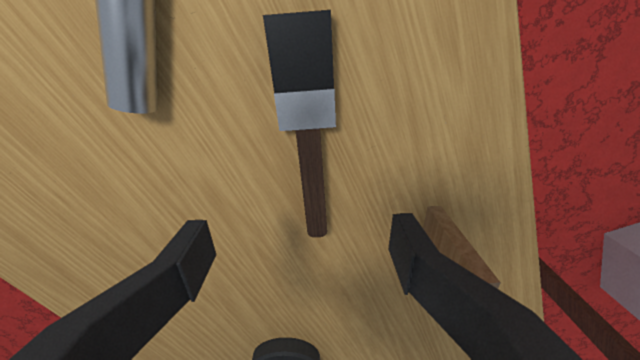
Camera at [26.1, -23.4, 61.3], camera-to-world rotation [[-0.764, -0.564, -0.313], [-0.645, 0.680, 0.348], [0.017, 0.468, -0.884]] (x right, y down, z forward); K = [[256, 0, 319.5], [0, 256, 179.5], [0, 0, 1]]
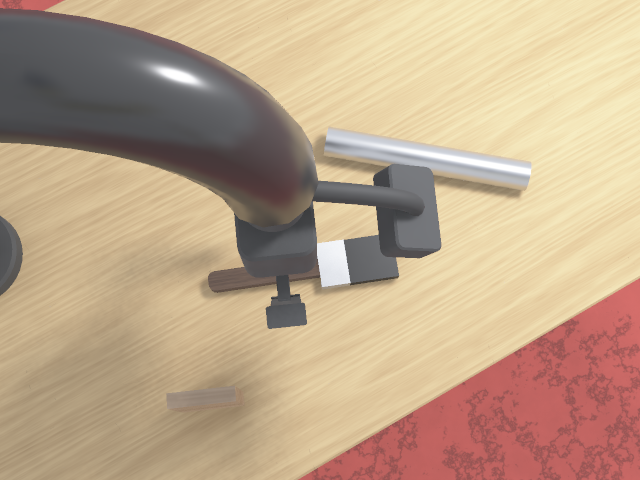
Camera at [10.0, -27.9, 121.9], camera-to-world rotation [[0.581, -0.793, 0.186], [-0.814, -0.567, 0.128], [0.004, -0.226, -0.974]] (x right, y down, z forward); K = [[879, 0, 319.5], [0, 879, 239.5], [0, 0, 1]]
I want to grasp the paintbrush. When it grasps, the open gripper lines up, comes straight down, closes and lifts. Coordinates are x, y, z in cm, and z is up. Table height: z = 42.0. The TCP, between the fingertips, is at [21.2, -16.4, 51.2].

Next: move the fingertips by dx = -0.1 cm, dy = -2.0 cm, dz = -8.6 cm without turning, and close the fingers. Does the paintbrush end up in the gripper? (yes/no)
yes

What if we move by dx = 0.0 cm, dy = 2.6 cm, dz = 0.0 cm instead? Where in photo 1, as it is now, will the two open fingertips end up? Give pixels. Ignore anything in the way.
[188, 266] and [355, 260]

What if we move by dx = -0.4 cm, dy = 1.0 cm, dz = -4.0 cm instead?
[231, 209] and [366, 205]
